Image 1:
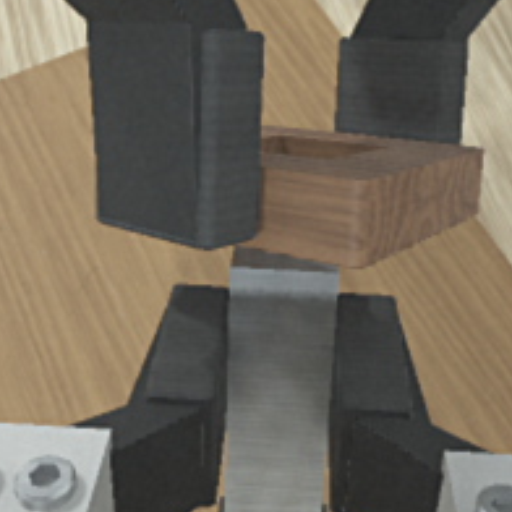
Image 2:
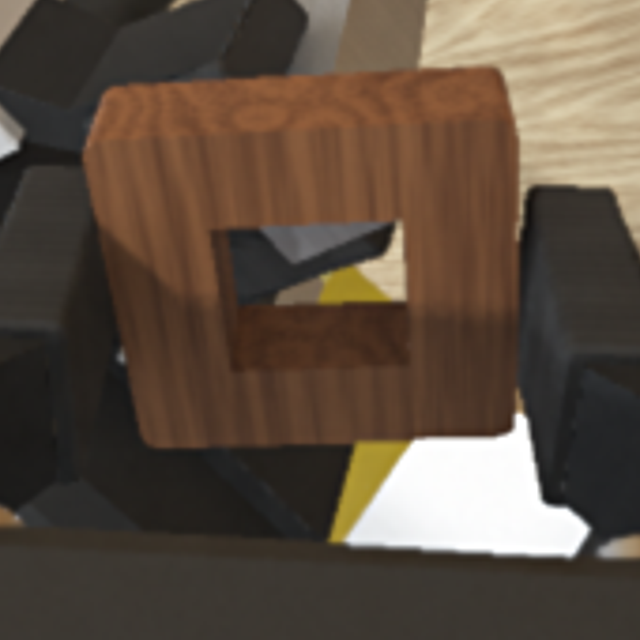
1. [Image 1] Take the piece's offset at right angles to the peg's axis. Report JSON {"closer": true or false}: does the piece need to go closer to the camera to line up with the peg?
{"closer": true}
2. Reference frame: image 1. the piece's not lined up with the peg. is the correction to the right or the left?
to the left
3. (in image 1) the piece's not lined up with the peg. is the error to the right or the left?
to the right
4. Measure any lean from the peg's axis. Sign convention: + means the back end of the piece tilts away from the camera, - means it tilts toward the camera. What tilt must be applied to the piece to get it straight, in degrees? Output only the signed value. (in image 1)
-9.2
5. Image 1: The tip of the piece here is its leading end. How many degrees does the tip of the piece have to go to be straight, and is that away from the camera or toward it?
9.2°, away from the camera
